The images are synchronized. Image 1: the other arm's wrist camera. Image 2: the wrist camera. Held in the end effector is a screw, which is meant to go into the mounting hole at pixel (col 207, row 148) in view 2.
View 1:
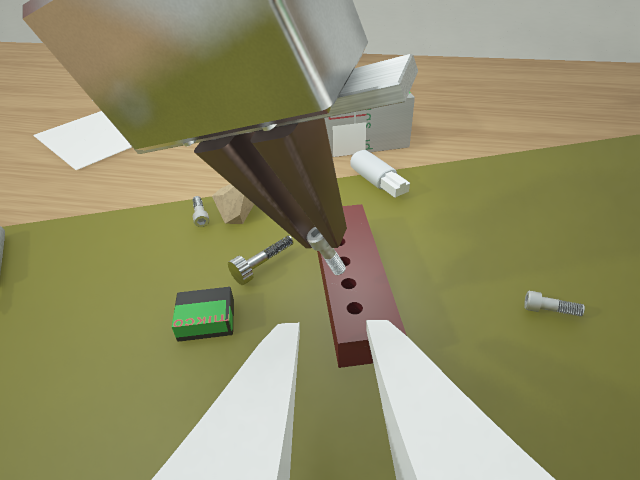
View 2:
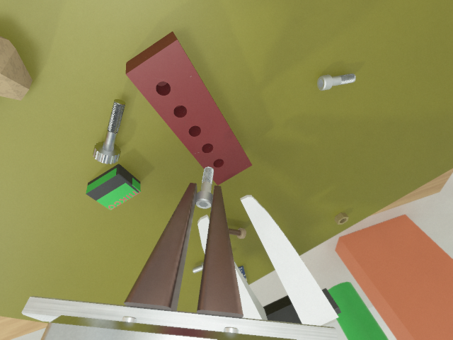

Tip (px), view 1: (339, 270)
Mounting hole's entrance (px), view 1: (348, 283)
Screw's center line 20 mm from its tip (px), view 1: (320, 240)
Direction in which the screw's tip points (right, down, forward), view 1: [0.42, 0.66, 0.62]
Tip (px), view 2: (209, 169)
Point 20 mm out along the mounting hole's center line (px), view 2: (215, 168)
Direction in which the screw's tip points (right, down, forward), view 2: [0.08, -0.77, 0.64]
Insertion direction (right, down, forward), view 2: [-0.28, -0.62, 0.73]
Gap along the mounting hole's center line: 13.4 mm
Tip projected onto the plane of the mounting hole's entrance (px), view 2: (204, 156)
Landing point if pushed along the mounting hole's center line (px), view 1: (339, 291)

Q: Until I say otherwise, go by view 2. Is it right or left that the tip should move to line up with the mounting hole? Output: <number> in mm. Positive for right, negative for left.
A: 3.8

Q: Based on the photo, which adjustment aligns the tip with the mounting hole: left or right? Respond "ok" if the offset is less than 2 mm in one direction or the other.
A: Right

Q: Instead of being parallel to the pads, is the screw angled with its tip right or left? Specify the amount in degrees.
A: 0°

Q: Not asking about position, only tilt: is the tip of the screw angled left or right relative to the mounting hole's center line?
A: Right

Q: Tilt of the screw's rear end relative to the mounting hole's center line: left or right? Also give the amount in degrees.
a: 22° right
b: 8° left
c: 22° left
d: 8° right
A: c

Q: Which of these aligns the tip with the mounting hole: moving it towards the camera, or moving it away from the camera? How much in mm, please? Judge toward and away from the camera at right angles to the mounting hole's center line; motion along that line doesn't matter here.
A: Towards, 5.1 mm

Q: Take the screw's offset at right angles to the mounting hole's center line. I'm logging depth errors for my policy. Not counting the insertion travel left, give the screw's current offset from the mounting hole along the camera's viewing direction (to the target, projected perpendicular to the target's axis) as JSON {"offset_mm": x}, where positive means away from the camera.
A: {"offset_mm": 5.1}

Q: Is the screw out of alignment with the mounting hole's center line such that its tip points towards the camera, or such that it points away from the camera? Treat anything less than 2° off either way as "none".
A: Towards
